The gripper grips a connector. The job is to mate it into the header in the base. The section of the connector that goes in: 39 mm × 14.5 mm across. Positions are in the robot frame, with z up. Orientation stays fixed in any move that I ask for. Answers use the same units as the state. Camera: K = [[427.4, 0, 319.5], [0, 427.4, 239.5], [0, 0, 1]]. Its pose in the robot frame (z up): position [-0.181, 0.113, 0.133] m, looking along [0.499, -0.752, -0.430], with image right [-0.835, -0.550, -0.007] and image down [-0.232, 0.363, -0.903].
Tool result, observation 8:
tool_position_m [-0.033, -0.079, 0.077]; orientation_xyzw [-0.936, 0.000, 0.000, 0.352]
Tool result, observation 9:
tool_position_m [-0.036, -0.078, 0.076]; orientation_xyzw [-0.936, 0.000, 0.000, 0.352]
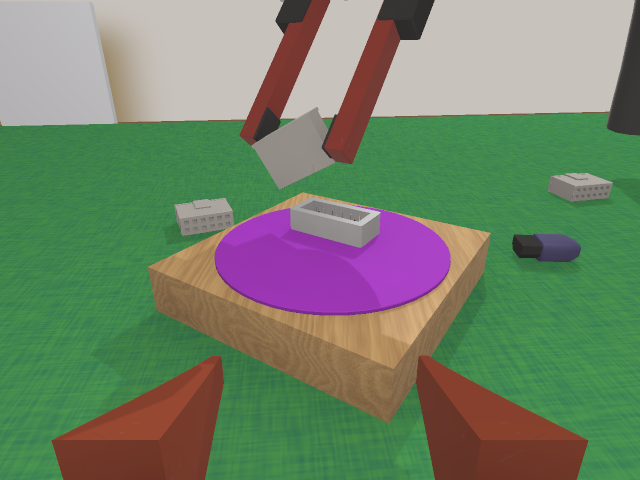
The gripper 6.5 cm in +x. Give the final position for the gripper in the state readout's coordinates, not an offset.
[0.029, -0.078, 0.076]
